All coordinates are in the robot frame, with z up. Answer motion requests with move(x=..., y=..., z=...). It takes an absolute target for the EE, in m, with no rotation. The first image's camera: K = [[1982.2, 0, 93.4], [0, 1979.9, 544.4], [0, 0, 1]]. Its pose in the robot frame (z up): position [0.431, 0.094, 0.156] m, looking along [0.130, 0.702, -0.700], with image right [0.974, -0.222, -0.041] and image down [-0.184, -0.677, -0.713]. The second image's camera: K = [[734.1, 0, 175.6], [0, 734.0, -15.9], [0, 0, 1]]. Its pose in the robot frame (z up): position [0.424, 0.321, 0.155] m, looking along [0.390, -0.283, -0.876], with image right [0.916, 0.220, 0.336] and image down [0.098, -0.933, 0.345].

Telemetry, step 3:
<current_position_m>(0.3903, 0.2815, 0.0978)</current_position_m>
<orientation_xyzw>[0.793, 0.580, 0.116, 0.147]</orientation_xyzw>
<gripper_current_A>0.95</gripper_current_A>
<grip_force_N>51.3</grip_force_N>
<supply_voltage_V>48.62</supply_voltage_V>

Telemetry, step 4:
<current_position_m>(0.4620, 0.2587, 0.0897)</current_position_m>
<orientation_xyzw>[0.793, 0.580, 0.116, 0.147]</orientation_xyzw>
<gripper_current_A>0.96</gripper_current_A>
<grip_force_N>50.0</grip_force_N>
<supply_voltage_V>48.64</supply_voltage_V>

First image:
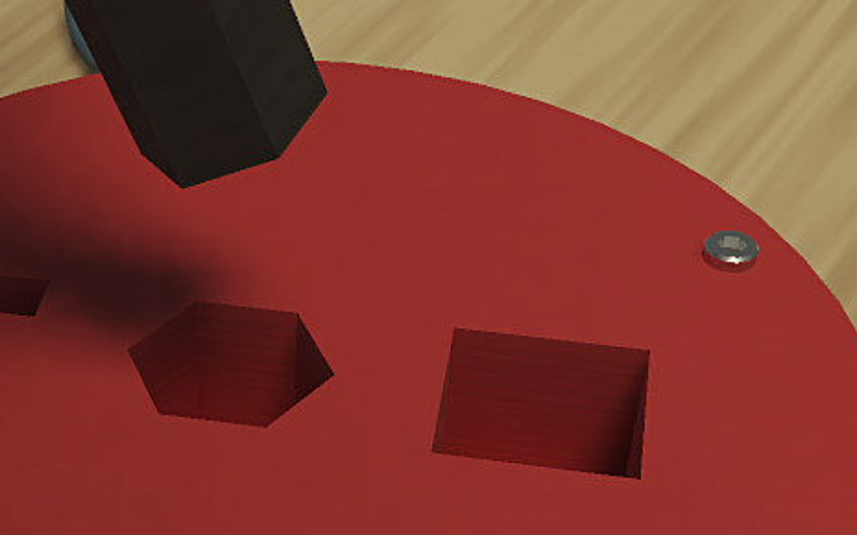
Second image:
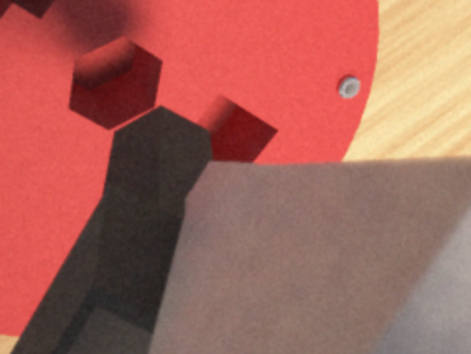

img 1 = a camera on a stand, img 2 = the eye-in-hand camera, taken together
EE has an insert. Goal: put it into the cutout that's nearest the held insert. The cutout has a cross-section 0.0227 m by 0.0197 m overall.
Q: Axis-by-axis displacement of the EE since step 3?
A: (0.0717, -0.0228, -0.0081)
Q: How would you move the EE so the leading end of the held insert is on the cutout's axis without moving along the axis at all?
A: move(x=0.4617, y=0.2579, z=0.0897)
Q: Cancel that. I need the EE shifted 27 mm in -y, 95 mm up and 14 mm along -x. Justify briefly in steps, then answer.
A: Now at (0.4620, 0.2587, 0.0897)
Move by (-0.0140, -0.0270, 0.0950)
x: 0.4620 - 0.0140 = 0.4480
y: 0.2587 - 0.0270 = 0.2317
z: 0.0897 + 0.0950 = 0.1847
So: move(x=0.4480, y=0.2317, z=0.1847)
